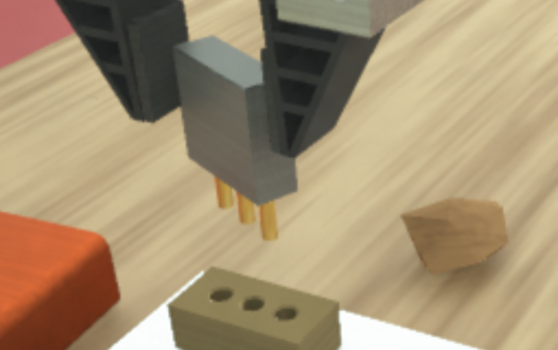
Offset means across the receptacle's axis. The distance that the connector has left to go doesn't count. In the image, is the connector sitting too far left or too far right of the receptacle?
Right

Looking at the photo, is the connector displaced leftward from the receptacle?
No

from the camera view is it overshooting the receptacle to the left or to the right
to the right

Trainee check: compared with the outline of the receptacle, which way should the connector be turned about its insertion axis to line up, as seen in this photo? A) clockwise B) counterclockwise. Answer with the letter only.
B

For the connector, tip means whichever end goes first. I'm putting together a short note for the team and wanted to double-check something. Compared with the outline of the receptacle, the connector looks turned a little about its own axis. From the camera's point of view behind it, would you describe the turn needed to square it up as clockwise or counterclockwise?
Counterclockwise

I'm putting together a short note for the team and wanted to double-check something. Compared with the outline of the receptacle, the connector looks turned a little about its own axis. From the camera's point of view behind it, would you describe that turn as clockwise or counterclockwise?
Clockwise

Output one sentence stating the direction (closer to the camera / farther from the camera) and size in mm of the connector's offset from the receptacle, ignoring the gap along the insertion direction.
The connector is 2 mm farther from the camera.

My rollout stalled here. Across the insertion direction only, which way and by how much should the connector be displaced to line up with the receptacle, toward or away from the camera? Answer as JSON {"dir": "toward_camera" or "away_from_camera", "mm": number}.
{"dir": "toward_camera", "mm": 2}

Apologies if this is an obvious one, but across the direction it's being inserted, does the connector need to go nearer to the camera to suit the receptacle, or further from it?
nearer

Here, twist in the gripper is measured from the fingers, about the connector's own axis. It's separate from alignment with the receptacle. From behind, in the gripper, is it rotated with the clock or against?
with

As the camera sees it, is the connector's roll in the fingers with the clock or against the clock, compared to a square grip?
with the clock

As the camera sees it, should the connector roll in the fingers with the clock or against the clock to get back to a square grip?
against the clock
